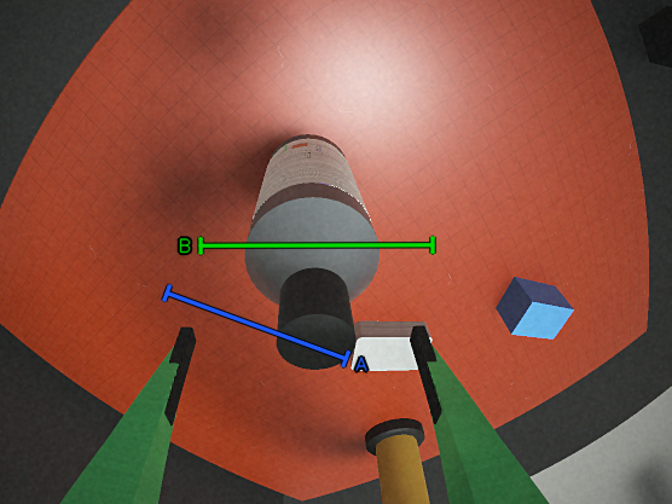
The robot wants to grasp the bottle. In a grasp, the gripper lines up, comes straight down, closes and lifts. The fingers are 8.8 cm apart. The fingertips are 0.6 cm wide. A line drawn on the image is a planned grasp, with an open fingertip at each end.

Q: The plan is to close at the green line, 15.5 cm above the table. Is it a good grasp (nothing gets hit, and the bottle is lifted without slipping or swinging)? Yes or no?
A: No
